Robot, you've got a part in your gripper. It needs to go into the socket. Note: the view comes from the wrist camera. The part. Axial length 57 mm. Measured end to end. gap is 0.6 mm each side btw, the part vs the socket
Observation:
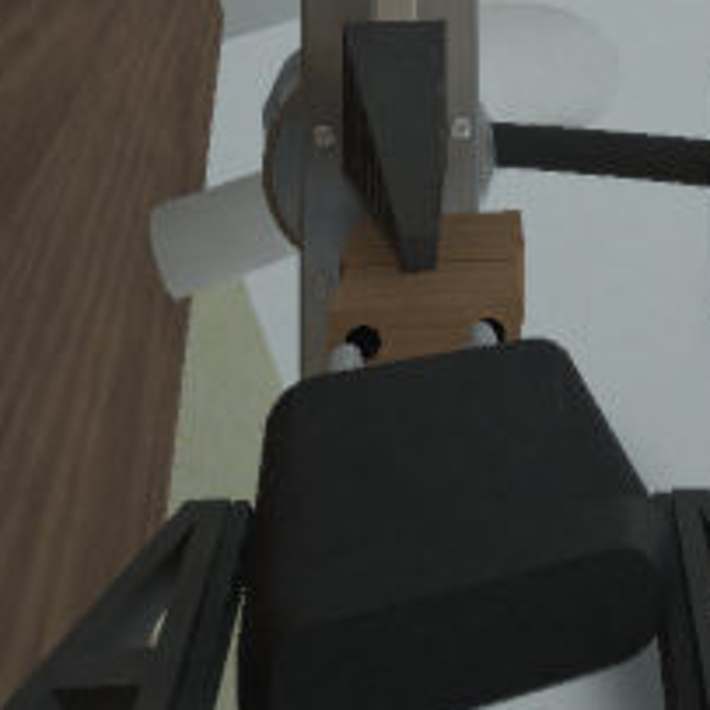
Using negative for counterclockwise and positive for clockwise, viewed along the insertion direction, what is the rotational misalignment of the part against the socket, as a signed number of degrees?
-2°

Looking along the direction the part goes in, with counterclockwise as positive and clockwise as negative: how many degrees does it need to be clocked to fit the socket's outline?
-2°

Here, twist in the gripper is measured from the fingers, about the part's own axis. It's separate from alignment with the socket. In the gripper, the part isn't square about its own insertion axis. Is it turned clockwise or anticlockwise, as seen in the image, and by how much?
anticlockwise, 5°

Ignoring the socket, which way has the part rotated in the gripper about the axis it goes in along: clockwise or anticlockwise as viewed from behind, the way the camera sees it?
anticlockwise

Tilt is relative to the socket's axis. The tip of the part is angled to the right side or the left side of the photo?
It is angled to the left side.

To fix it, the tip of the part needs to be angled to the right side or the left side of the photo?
It needs to be angled to the right side.

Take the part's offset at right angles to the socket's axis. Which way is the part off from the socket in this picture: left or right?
left

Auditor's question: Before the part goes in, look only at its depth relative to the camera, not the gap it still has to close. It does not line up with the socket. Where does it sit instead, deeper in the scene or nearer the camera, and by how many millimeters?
Nearer the camera, 2.6 mm

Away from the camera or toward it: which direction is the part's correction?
Away from the camera.
